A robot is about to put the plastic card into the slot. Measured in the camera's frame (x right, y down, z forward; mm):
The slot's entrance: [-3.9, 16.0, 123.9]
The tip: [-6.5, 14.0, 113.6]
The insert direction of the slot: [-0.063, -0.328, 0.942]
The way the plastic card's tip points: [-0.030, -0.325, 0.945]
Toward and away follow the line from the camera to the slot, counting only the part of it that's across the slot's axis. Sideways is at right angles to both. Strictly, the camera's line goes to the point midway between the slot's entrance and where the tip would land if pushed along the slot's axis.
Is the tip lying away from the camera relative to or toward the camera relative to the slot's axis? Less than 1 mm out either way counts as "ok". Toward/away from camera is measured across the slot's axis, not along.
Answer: Toward
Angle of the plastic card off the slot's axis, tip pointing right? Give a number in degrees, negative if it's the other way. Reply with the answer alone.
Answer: 2
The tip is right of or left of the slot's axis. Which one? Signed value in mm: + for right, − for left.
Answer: -3.0
